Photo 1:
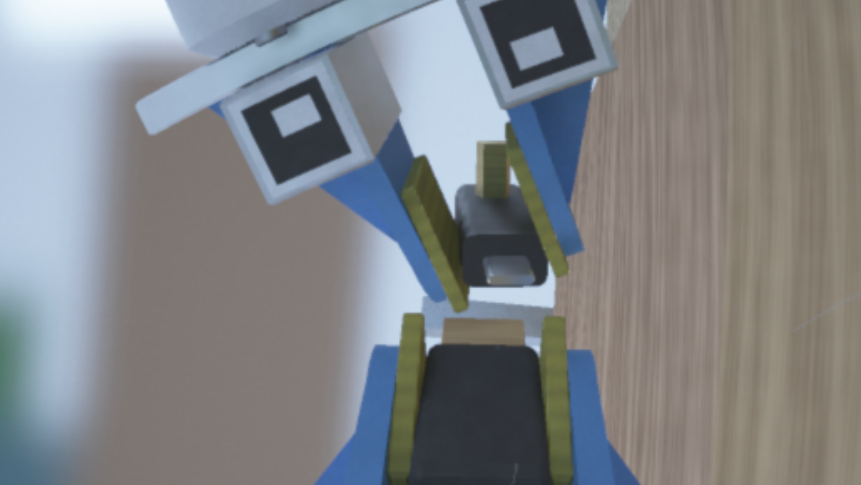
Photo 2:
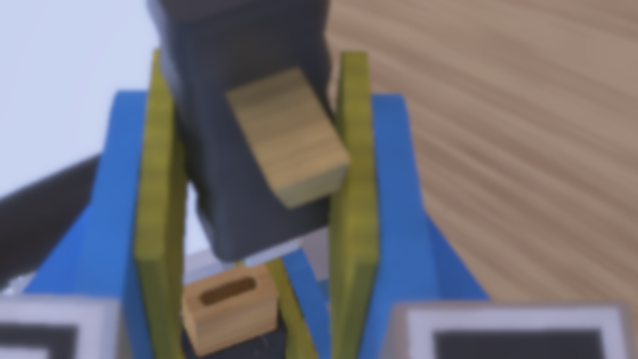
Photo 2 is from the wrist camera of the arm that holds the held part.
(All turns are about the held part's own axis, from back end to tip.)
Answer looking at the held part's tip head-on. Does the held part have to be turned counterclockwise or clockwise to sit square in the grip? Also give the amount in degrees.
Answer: Counterclockwise, 22°

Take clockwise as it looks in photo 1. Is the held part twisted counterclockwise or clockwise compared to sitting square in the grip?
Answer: Clockwise

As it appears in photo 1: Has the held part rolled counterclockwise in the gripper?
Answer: No

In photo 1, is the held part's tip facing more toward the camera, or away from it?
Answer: Toward

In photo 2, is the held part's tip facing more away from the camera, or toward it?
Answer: Away

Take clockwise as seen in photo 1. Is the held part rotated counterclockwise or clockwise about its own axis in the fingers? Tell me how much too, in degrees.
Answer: Clockwise, 22°
